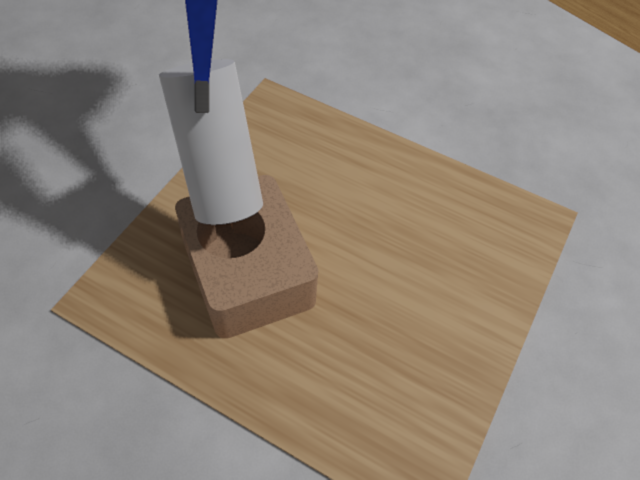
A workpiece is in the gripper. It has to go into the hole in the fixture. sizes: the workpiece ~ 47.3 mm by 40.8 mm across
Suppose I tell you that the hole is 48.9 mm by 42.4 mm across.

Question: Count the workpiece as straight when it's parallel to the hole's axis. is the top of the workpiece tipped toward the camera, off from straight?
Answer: no

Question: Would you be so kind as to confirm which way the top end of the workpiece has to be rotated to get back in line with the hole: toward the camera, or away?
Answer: Toward

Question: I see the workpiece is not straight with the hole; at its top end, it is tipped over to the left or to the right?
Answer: It is tipped to the left.

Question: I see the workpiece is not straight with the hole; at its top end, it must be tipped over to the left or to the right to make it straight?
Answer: It must be tipped to the right.

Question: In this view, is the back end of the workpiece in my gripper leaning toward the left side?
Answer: Yes

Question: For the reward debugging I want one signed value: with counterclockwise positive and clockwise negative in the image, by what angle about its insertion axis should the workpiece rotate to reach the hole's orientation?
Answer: 12°
